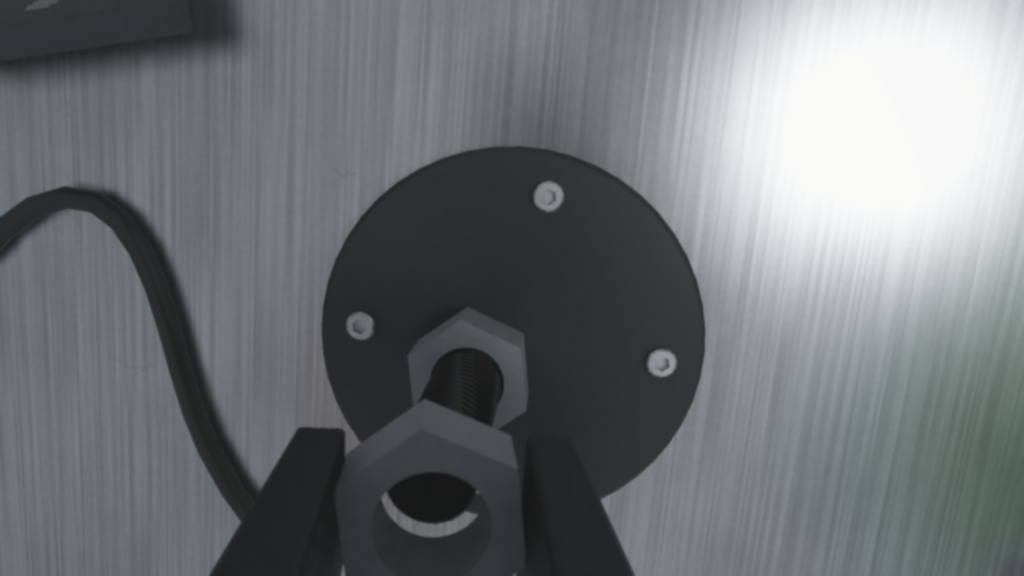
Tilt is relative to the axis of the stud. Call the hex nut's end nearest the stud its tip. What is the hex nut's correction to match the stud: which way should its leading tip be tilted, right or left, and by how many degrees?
Right, 7 degrees

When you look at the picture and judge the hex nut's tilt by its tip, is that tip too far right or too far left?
The tip is too far left.

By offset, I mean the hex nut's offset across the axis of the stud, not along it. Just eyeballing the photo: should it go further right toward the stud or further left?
It should go further left.

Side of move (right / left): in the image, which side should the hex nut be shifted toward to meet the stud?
Left

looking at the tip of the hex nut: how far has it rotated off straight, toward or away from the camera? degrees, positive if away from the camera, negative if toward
+4°
